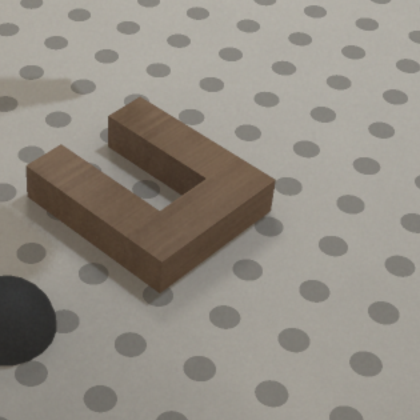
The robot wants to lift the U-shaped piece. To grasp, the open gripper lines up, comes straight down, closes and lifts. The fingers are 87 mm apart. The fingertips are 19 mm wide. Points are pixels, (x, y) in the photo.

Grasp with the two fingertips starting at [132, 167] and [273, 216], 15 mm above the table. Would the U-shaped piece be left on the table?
No.
